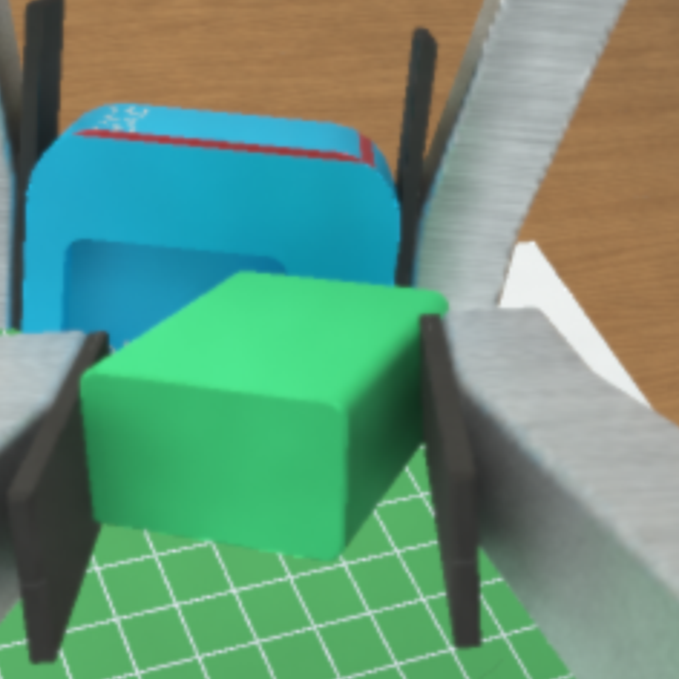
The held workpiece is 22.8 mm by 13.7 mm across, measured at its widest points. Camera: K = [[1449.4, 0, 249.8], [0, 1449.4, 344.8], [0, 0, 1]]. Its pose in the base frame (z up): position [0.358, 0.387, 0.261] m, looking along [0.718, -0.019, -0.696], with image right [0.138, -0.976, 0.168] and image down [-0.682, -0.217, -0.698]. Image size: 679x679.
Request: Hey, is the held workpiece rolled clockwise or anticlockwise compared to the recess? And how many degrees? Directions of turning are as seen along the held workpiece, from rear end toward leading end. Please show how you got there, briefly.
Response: Across its leading end, its midline runs from (230, 333) to (447, 358)
Matched to the recess, that would run from (231, 324) to (447, 368)
So it's rolled about 5° anticlockwise
So: anticlockwise, 5°
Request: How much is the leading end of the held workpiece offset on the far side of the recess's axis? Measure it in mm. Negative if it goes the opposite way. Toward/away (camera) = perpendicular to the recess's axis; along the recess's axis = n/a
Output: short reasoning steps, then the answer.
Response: Leading end at (336, 345), recess at (172, 313)
Gap along the axis ≈ 9.8 mm
Pushed straight in, it lands at (336, 316)
Its miss has a component of 24.6 px nearer to the camera
Scale that way ≈ 8.9 px/mm
Offset = 24.6 / 8.9 = 2.8 mm
So: -2.8
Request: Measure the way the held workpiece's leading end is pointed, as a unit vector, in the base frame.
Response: [0.88, -0.30, -0.36]
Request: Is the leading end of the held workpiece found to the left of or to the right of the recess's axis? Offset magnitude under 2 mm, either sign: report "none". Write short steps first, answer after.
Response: Leading end at (336, 345), recess at (172, 313)
Gap along the axis ≈ 9.8 mm
Pushed straight in, it lands at (336, 316)
Its miss has a component of 162.2 px to the right
Scale that way ≈ 9.35 px/mm
Offset = 162.2 / 9.35 = 17.3 mm
So: right
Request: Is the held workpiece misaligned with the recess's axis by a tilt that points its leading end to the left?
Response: no
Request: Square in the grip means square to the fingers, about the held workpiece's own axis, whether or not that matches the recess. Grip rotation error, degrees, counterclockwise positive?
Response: -5°
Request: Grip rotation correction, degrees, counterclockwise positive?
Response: +5°
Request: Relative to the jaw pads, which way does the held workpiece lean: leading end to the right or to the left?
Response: right
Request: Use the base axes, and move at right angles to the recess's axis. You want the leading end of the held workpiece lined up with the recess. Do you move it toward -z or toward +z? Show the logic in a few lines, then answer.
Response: Move to the right ≈ -17.3 mm, along [0.02, -1.00, 0.05]
Move further from the camera ≈ 2.8 mm, along [-0.42, -0.05, -0.90]
z: -17.3 × 0.05 + 2.8 × -0.9 = -3.4 mm
So: -z
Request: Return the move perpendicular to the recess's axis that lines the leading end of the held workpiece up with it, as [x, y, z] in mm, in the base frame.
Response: [-1.6, 17.2, -3.4]
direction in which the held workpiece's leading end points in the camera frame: [0.36, -0.28, 0.89]
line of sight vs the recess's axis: 19°
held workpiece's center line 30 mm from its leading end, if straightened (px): (337, 465)
